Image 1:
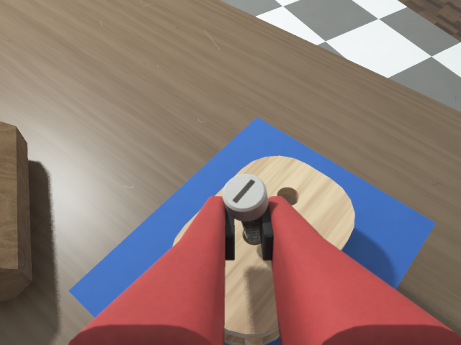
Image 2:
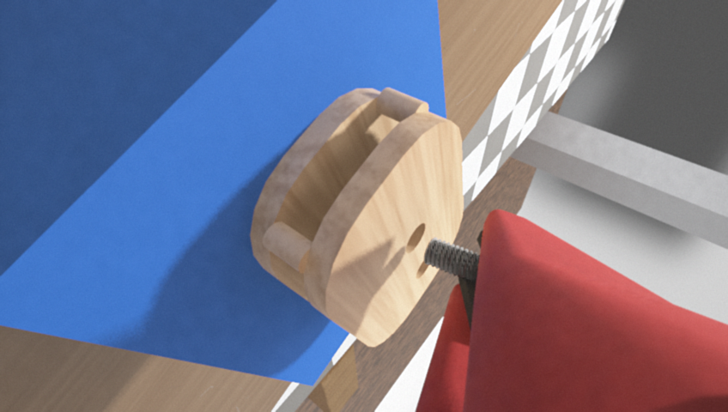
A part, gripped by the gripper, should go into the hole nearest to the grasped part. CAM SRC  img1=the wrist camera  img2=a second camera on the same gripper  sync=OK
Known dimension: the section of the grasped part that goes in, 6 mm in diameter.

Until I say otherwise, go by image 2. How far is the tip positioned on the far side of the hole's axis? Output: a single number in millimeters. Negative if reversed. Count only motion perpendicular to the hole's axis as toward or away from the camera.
-1.7

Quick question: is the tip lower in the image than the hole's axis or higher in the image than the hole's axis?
lower

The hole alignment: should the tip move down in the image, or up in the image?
up

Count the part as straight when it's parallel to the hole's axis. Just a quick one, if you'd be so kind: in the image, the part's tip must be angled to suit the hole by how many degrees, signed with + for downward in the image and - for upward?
-9°

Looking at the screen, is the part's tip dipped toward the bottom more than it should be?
Yes

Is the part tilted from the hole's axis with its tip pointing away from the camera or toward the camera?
away

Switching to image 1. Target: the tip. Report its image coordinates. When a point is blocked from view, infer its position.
x=254, y=233

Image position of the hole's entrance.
x=254, y=234

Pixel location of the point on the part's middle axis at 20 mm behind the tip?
x=246, y=199

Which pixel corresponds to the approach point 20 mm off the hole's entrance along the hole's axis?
x=257, y=201

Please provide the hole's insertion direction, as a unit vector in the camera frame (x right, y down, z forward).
[0.00, 0.57, 0.82]

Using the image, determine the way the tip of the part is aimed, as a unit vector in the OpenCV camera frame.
[0.16, 0.56, 0.81]

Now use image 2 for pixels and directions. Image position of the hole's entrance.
x=415, y=238

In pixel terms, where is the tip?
x=429, y=250

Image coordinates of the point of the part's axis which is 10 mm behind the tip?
x=476, y=268

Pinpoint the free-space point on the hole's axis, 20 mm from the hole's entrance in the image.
x=502, y=288

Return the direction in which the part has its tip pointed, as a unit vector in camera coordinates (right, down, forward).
[-0.82, -0.30, 0.48]

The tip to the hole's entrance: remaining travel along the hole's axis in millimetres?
4.4 mm

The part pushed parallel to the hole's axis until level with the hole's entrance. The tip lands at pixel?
x=412, y=239

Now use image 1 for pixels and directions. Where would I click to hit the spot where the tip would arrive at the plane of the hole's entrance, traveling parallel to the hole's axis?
x=254, y=239

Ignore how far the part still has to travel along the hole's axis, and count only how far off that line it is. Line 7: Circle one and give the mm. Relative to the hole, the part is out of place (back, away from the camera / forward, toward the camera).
Forward, toward the camera, 1.8 mm

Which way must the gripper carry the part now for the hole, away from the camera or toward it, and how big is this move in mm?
Away from the camera, 1.8 mm.

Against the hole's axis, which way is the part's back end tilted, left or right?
left
